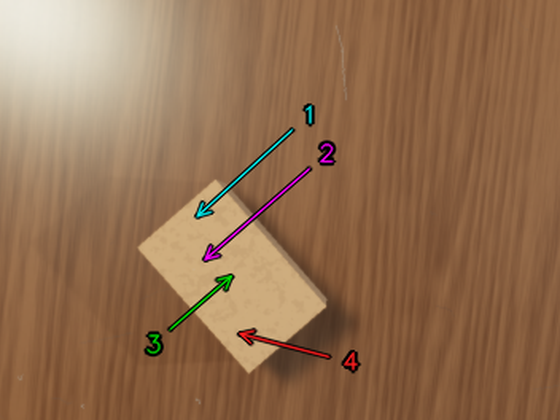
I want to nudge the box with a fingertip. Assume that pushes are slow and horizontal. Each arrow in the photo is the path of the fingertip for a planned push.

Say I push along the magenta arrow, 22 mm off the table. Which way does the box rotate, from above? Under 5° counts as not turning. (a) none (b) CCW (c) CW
b
